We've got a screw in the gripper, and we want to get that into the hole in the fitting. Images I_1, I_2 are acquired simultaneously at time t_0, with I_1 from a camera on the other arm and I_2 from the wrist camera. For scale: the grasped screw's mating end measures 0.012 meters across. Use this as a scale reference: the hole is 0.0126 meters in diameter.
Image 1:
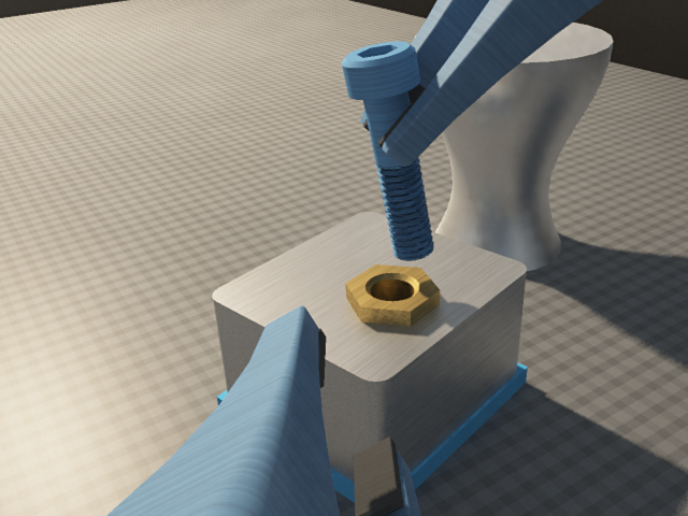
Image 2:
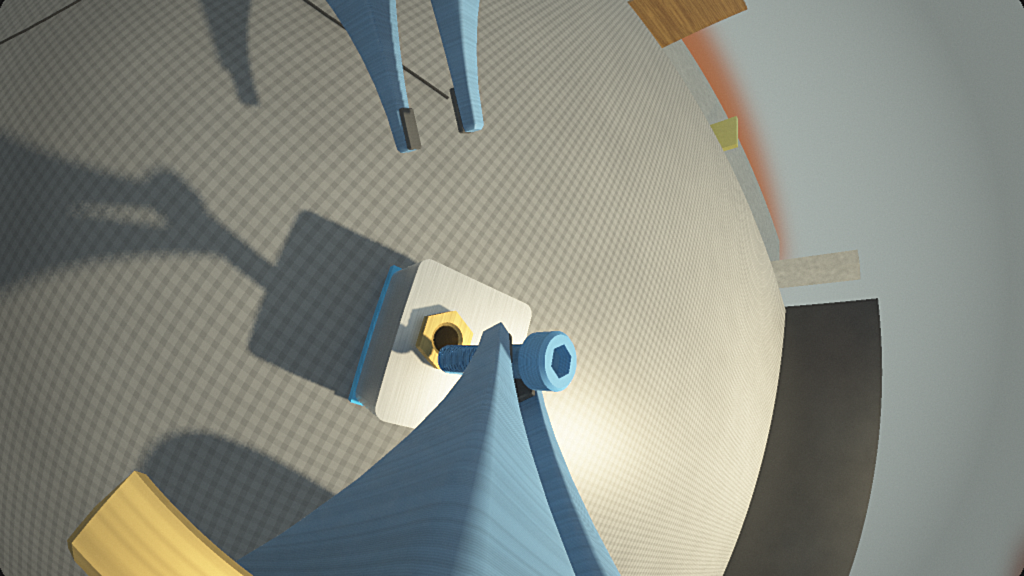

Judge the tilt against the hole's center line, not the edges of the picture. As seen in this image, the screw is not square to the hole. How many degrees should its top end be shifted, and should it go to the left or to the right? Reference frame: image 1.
9 degrees, to the right
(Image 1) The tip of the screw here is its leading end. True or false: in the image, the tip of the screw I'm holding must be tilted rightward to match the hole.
False
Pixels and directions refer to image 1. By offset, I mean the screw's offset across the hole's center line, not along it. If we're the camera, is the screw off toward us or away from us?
away from us
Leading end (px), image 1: (413, 251)
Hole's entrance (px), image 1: (392, 286)
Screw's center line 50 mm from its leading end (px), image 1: (382, 79)
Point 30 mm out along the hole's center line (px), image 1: (391, 189)
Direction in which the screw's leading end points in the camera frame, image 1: [0.21, 0.86, 0.47]
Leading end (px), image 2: (448, 359)
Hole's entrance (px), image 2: (447, 339)
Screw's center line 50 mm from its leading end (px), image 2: (543, 361)
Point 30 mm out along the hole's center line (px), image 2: (484, 342)
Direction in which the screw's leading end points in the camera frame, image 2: [-0.72, 0.13, 0.68]
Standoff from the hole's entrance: 8 mm
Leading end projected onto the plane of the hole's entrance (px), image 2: (440, 358)
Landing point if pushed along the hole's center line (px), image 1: (413, 275)
